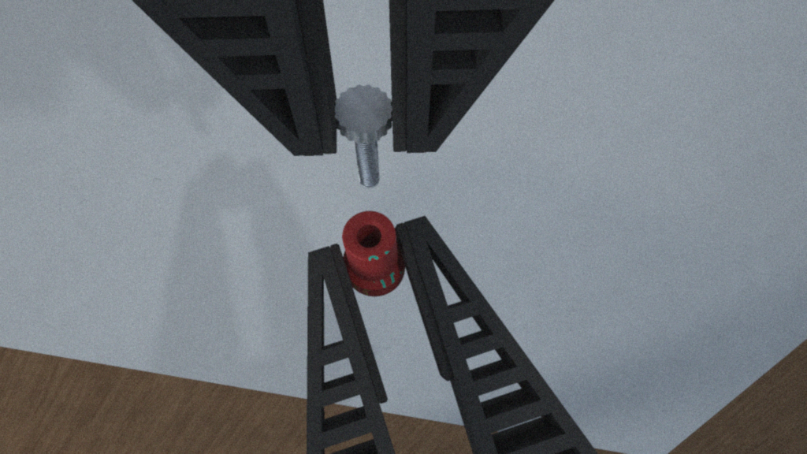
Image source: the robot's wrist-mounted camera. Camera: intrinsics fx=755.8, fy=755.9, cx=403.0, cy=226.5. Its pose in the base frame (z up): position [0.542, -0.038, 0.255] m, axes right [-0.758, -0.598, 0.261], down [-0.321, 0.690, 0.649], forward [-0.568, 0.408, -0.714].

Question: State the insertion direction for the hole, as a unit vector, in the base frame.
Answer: [-0.67, 0.61, -0.42]

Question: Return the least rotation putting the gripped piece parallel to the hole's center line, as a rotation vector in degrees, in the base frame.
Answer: [-4, -2, 3]

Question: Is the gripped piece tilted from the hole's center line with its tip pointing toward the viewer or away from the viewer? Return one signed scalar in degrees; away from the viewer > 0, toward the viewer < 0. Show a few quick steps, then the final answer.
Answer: Tip at x=369, y=179
20 mm back along its center line: x=364, y=119
If it were straight, that would be at x=360, y=128
The difference has a component of 8.6 px away from the viewer
At about 5.36 px/mm, that's 8.6 / 5.36 = 1.6 mm
Its rear end leans asin(1.6 / 20) = 5° that way, so its tip points toward the viewer
Answer: -5

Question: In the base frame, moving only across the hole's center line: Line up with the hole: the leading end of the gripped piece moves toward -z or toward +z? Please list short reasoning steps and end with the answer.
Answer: Move to the right ≈ -2.1 mm, along [-0.71, -0.69, 0.11]
Move away from the viewer ≈ -3.1 mm, along [0.23, -0.38, -0.90]
z: -2.1 × 0.11 + -3.1 × -0.9 = 2.6 mm
Answer: +z

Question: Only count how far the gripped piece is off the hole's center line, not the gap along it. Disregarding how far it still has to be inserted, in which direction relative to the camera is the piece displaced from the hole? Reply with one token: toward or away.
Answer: away

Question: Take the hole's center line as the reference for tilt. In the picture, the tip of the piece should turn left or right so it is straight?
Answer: right

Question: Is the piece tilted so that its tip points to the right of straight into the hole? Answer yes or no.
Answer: no

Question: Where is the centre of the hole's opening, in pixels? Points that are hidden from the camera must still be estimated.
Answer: x=368, y=234

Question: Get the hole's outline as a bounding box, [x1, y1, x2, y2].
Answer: [356, 223, 381, 246]

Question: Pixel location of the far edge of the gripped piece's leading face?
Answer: x=367, y=170

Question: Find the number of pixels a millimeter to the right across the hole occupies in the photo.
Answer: 4.7

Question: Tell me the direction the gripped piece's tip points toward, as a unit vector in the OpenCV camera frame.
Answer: [0.00, 0.44, 0.90]

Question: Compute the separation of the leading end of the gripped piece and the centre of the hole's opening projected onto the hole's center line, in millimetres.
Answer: 20.4 mm

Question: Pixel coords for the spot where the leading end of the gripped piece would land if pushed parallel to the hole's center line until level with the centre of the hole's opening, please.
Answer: x=375, y=219

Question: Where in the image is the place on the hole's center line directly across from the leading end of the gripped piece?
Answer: x=361, y=196

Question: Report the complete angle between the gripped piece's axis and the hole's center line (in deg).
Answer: 5 deg
